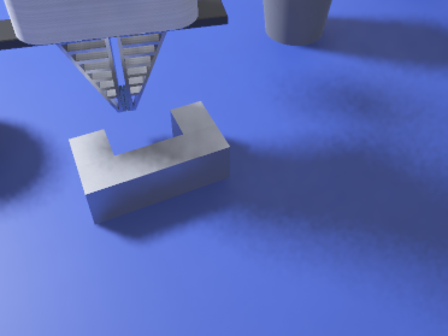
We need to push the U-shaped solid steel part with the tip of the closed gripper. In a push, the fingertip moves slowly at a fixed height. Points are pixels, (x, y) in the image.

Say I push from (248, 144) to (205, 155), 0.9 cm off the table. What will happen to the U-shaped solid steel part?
It slides along with almost no turn.
